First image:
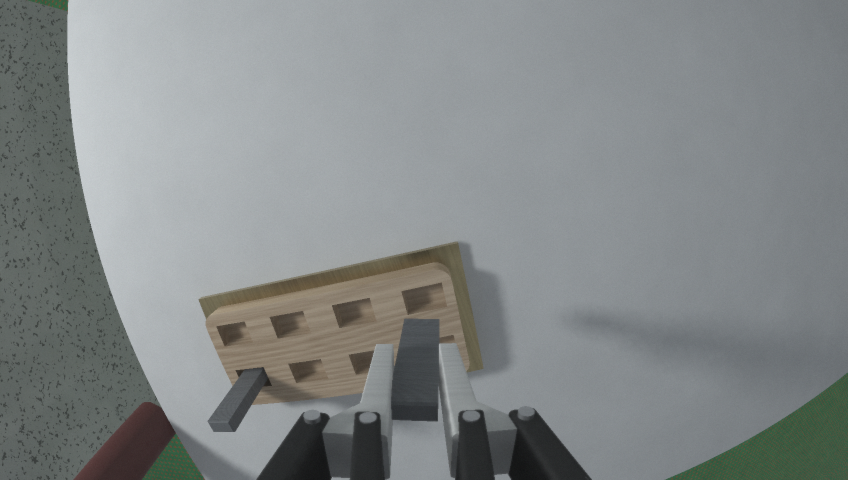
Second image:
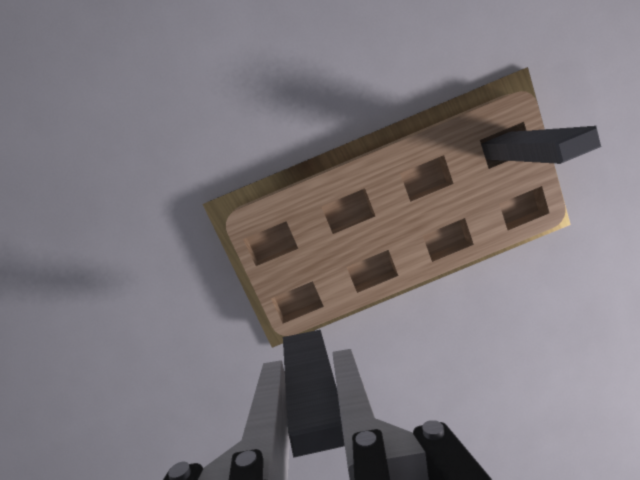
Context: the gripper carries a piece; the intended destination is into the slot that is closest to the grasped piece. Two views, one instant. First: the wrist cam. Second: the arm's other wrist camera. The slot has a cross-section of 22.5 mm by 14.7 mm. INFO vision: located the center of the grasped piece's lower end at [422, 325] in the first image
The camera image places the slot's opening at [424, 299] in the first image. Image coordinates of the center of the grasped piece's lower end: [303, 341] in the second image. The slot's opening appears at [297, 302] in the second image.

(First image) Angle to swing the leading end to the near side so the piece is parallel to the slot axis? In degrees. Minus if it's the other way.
-1
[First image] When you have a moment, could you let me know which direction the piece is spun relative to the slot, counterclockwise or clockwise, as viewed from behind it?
Clockwise
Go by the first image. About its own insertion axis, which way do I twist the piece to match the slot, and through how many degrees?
Counterclockwise, through 13 degrees.
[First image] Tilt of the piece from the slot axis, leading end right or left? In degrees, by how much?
right, 3°
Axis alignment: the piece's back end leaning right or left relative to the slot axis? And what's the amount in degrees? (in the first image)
left, 3°
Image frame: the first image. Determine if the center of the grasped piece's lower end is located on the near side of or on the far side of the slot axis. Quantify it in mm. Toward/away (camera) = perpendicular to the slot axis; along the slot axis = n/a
near side, 3 mm
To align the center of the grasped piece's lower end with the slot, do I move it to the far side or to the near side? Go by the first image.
far side
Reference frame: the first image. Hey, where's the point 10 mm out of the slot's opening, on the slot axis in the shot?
[424, 306]
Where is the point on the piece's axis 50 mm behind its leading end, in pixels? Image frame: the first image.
[415, 391]
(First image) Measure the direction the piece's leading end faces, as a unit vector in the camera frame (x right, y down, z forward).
[0.04, -0.25, 0.97]
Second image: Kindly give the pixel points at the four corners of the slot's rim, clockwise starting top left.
[270, 298], [312, 281], [323, 306], [282, 323]
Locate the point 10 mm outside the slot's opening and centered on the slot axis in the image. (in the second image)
[297, 310]
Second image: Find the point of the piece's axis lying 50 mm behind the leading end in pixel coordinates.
[315, 414]
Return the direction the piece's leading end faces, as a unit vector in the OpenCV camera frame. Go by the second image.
[-0.11, -0.20, 0.97]
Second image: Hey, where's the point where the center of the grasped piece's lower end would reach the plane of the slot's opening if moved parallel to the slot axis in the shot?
[300, 306]
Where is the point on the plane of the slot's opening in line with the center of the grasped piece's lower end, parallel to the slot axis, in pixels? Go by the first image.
[422, 294]
